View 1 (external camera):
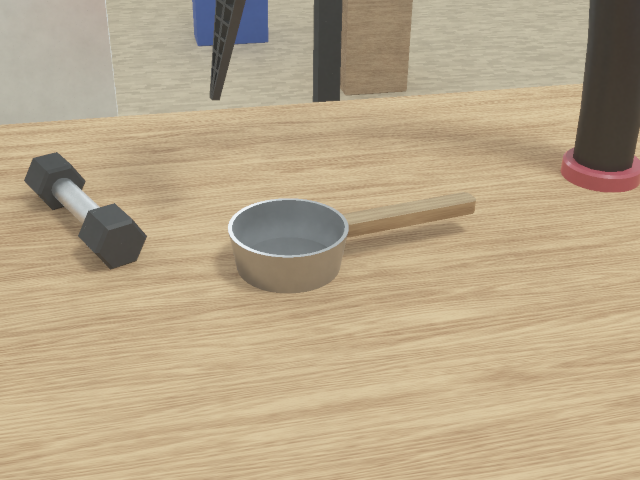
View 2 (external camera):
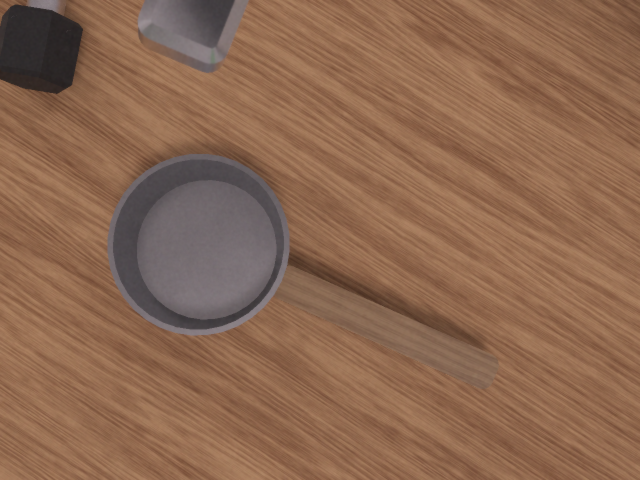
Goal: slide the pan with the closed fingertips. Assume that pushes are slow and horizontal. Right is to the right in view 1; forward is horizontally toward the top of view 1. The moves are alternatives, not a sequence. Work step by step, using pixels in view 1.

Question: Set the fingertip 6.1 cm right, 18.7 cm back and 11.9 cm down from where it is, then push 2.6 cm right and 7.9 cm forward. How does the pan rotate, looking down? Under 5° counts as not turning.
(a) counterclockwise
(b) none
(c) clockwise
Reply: Center of mass: (302, 247)
Path: (268, 309) to (300, 262)
Looking along the push, its line passes 0.2 cm right of the center of mass.
That leaves almost no lever to turn it.
Answer: b

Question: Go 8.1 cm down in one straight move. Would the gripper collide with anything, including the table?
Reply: Path of the gripper's tip: (214, 99) to (218, 174)
Height above the table: 12.8 cm to 4.7 cm
Nothing is in the way.
Answer: No

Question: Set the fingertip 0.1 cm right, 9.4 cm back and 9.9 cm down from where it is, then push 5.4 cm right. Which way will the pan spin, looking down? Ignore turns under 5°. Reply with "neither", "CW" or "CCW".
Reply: Center of mass: (302, 247)
Path: (210, 235) to (267, 235)
Looking along the push, its line passes 0.1 cm right of the center of mass.
That leaves almost no lever to turn it.
Answer: neither

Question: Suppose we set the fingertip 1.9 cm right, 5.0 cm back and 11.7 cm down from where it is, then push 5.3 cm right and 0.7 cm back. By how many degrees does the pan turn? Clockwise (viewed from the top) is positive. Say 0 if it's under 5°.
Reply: Center of mass: (302, 247)
Path: (233, 228) to (286, 233)
Looking along the push, its line passes 3.3 cm left of the center of mass.
Pushing on the left turns it clockwise.
Answer: 23

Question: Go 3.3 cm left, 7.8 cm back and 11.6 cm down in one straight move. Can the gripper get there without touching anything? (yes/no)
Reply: Path of the gripper's tip: (214, 99) to (177, 241)
Height above the table: 12.8 cm to 1.2 cm
Nothing is in the way.
Answer: yes
